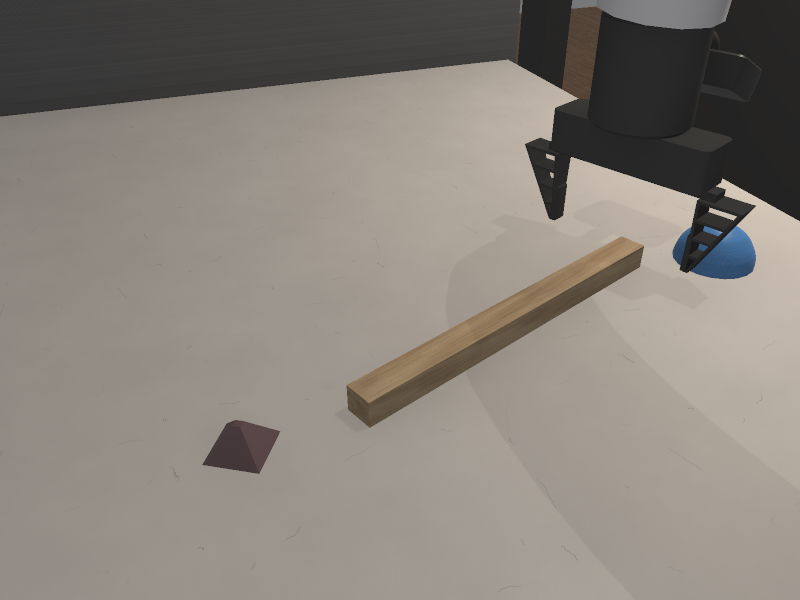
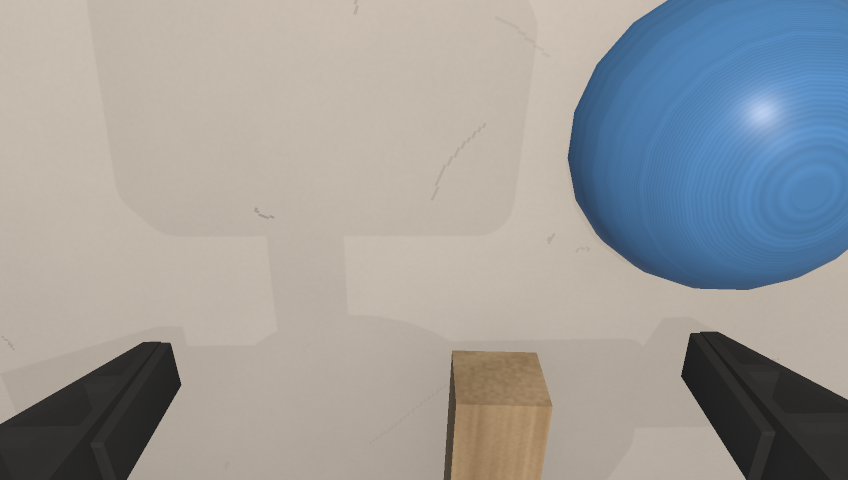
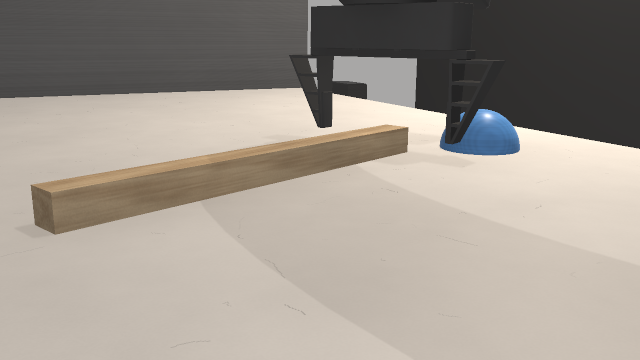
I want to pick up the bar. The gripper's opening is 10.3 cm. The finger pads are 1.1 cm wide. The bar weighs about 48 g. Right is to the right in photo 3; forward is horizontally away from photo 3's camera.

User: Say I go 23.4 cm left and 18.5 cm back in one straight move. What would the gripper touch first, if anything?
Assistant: The bar
